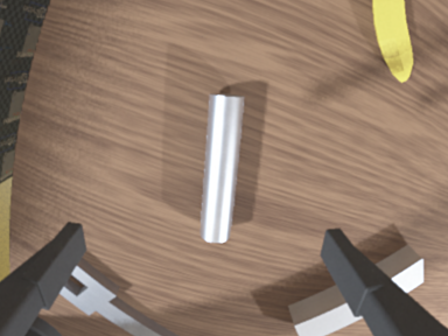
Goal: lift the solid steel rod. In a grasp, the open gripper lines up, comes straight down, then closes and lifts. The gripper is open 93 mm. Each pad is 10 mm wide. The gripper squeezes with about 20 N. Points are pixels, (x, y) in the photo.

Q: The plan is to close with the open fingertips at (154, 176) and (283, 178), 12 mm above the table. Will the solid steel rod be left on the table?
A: No.
